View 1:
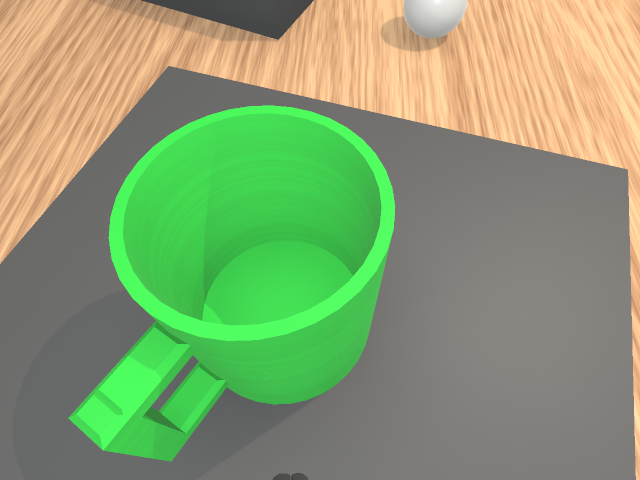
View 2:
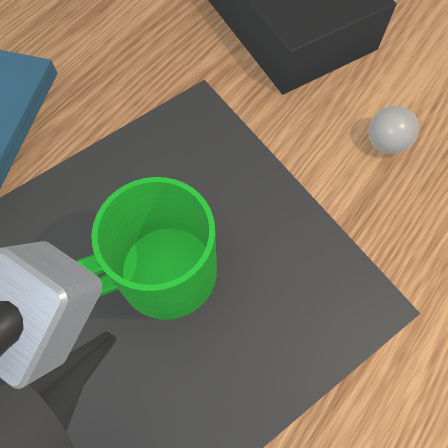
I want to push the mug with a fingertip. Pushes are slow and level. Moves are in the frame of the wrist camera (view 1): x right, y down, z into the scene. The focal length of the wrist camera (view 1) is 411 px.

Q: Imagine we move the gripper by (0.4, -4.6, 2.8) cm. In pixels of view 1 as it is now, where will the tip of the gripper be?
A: (309, 277)

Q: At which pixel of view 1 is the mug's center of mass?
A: (263, 291)

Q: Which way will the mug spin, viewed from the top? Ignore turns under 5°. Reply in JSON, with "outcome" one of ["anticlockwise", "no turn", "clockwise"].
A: {"outcome": "anticlockwise"}

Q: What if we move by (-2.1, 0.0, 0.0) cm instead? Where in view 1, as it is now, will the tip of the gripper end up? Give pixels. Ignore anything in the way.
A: (203, 479)

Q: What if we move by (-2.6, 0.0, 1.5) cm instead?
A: (201, 448)

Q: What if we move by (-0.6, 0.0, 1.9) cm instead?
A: (273, 441)

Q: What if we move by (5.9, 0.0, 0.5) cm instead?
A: (522, 467)

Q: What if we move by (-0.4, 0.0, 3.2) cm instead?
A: (285, 421)

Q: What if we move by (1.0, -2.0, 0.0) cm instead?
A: (332, 398)
